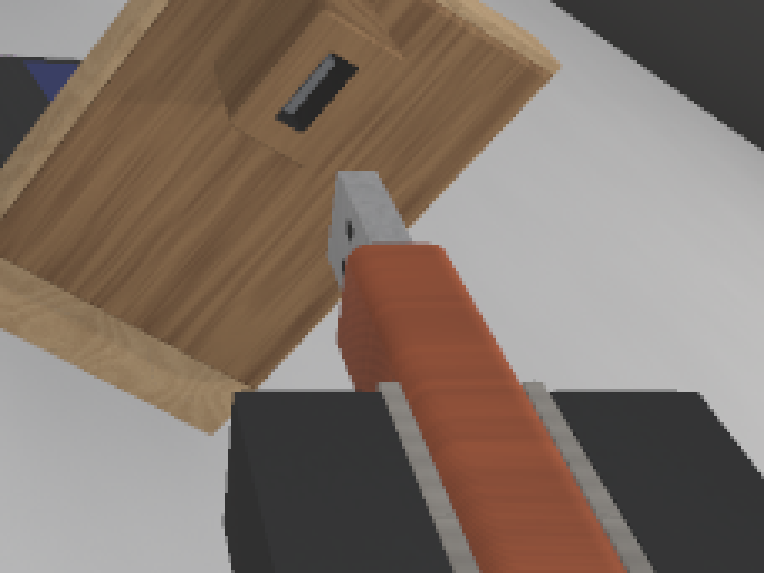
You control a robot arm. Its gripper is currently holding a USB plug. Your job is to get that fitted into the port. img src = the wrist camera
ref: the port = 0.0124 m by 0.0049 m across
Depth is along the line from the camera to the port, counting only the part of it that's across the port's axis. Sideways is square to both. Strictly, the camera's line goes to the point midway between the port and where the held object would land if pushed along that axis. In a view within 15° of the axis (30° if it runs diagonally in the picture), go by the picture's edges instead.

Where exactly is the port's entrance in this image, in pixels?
(316, 93)
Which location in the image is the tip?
(350, 213)
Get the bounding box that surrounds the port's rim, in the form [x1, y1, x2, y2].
[273, 50, 359, 134]
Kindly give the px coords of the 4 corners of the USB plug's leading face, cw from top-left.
(336, 169), (376, 169), (364, 255), (326, 255)
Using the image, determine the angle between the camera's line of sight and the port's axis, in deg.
37 deg
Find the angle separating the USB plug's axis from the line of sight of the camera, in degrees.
44 deg
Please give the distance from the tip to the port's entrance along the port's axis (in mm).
20.5 mm
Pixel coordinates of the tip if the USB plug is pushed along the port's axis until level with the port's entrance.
(306, 104)
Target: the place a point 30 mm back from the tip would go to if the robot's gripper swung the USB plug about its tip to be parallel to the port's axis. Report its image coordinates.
(453, 461)
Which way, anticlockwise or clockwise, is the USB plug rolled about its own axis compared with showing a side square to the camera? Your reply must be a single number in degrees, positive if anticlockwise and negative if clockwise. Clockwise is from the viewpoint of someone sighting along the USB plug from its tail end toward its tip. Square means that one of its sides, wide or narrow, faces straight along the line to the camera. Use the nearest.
-26
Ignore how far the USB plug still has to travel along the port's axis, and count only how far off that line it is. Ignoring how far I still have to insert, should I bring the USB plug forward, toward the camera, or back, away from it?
I should bring it forward.
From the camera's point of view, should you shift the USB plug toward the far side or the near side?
The near side
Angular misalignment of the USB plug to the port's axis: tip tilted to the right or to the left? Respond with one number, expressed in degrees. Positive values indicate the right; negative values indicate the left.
-2
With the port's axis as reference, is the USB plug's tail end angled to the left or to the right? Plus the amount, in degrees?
right, 2 deg
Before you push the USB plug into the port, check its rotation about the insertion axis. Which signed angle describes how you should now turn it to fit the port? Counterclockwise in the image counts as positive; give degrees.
-32°
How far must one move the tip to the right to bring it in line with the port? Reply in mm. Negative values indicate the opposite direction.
1.8
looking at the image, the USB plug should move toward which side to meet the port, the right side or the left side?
the right side
